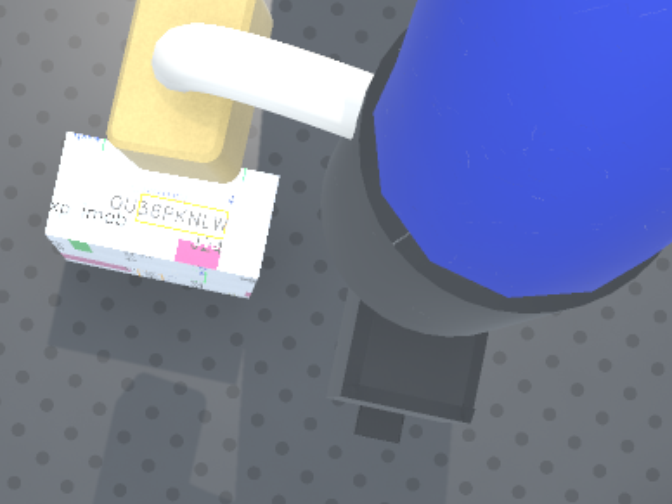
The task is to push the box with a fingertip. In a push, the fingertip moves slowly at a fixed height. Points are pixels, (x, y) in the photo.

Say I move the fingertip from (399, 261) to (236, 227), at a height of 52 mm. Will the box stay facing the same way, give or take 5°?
Yes
